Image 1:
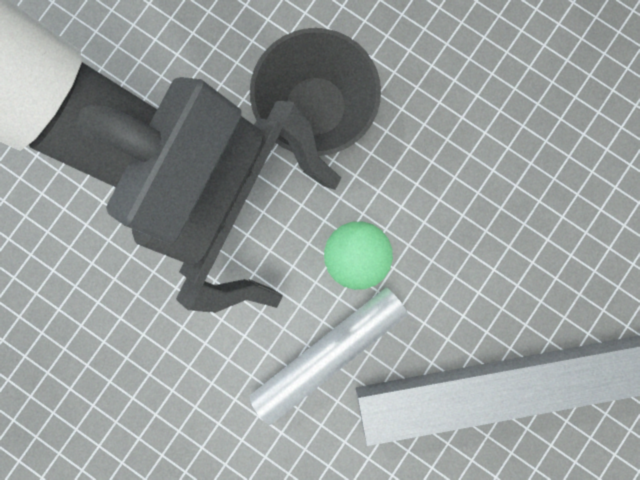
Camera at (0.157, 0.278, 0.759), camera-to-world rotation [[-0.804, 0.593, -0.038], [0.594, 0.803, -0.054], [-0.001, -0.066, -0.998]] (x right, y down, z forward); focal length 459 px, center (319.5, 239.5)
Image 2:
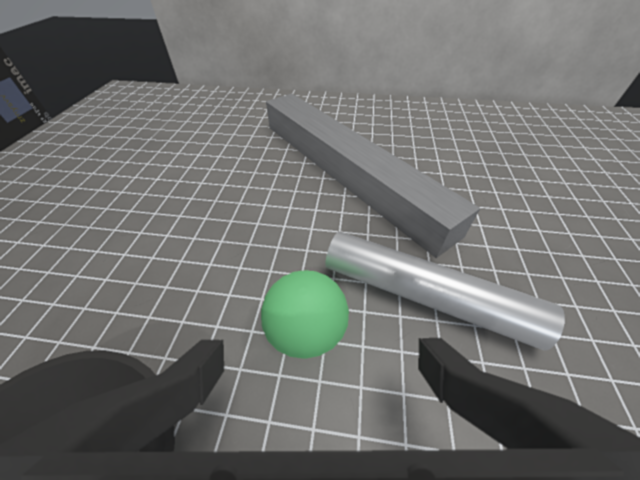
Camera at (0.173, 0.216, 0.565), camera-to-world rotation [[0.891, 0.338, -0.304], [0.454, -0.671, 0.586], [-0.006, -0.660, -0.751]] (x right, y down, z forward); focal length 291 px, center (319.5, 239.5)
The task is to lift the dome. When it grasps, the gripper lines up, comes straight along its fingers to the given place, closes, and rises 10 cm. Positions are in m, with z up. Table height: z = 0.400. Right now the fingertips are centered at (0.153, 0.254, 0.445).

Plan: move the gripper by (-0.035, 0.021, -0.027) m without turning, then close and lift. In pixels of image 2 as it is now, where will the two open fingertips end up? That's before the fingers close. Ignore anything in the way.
(210, 310) and (352, 308)

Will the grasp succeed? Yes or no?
No
